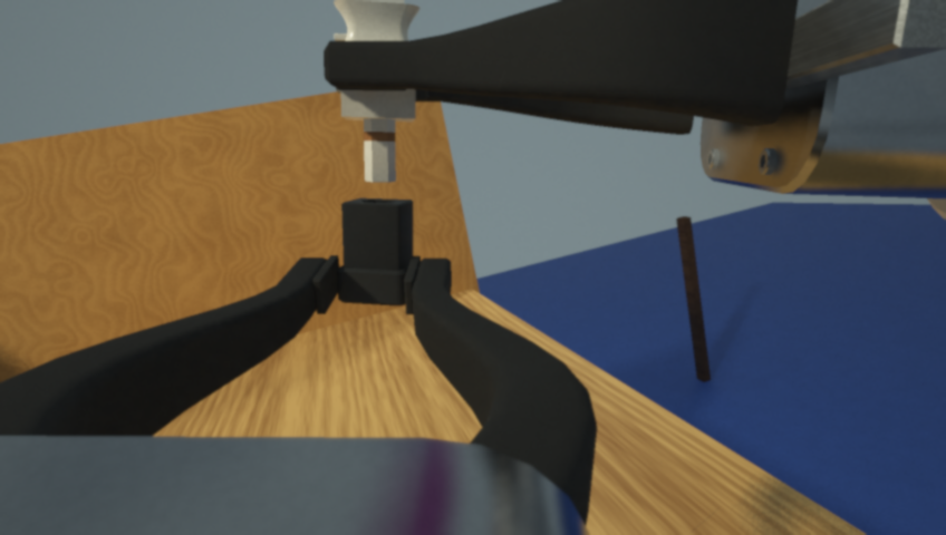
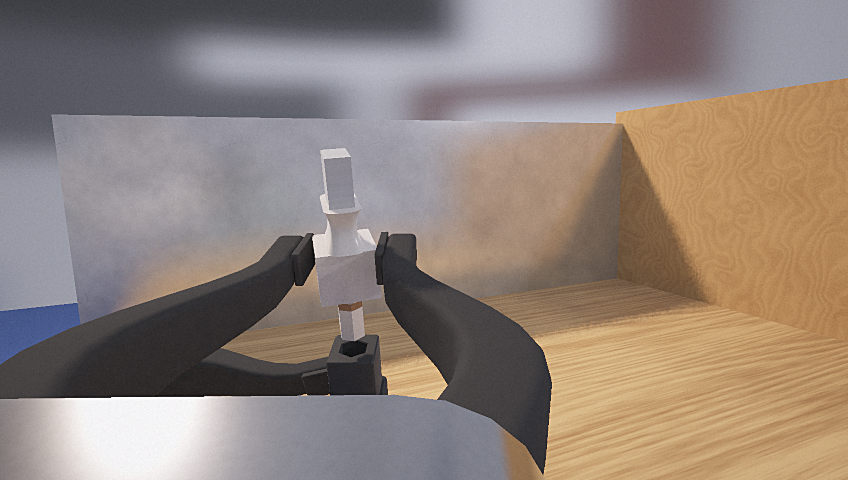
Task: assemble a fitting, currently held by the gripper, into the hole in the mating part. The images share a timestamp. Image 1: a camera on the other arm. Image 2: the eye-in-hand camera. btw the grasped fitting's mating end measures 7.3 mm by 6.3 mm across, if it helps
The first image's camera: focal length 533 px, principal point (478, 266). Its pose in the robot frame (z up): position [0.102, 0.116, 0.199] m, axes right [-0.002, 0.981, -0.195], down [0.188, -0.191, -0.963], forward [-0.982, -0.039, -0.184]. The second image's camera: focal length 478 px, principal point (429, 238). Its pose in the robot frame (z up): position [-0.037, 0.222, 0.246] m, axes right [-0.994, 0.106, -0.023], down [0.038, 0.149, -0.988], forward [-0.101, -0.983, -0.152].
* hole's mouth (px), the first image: (378, 201)
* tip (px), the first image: (380, 181)
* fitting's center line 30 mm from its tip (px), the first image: (378, 49)
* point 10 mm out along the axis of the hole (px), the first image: (378, 159)
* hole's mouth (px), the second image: (353, 347)
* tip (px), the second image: (352, 334)
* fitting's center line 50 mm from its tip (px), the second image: (335, 158)
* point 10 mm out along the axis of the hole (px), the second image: (350, 317)
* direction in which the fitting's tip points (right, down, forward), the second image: [0.03, 0.93, 0.36]
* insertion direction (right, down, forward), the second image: [0.03, 0.93, 0.36]
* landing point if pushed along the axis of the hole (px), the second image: (354, 348)
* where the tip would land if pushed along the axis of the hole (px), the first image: (380, 201)

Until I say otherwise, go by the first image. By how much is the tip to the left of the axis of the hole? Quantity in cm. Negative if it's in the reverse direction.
0.0

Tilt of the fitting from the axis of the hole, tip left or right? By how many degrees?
0 degrees

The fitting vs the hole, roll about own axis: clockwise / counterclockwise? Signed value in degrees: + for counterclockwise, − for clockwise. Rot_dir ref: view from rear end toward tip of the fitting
17

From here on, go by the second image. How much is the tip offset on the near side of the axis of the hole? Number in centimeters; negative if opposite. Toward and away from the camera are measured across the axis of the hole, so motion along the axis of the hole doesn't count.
0.0
